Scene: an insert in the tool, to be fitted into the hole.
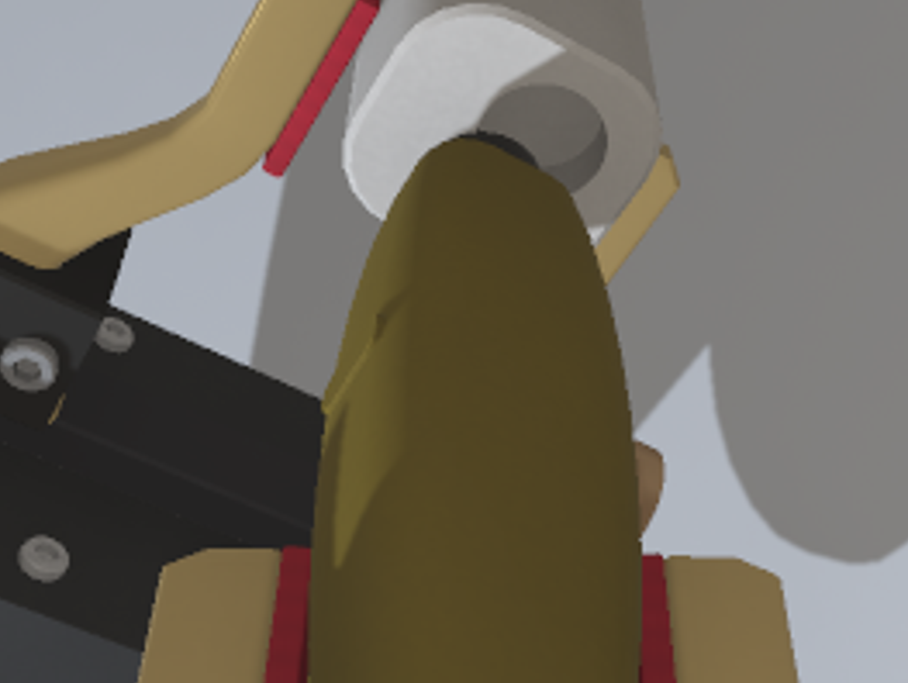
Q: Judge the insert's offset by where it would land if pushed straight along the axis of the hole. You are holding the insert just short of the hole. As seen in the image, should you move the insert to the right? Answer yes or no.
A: Yes

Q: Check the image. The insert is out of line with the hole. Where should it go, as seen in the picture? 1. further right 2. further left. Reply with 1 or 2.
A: 1

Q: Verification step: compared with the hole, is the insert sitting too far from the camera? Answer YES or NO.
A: YES

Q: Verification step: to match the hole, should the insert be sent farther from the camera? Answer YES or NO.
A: NO
